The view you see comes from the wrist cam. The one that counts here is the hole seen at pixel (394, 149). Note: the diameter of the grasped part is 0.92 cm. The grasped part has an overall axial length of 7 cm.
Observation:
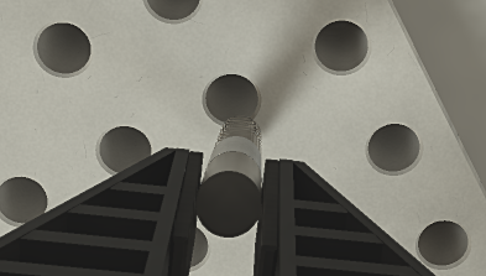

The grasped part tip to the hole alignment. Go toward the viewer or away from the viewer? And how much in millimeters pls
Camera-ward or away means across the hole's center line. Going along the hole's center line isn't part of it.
8.6 mm away

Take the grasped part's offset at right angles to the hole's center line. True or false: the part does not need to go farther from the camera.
False

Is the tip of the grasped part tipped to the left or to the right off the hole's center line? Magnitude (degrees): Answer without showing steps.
3° left

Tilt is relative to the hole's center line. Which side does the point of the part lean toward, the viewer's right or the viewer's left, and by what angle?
The viewer's left, 3°

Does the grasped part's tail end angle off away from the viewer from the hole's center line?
no

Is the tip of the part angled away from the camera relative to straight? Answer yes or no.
yes
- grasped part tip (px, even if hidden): [240, 135]
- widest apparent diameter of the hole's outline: 52 px
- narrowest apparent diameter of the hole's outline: 47 px
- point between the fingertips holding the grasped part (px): [229, 197]
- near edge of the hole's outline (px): [392, 125]
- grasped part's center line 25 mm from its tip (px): [237, 153]
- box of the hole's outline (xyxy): [368, 125, 420, 172]
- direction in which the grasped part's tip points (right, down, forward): [-0.03, 0.05, 1.00]
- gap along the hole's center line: 3.2 mm
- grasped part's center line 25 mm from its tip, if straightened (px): [235, 190]
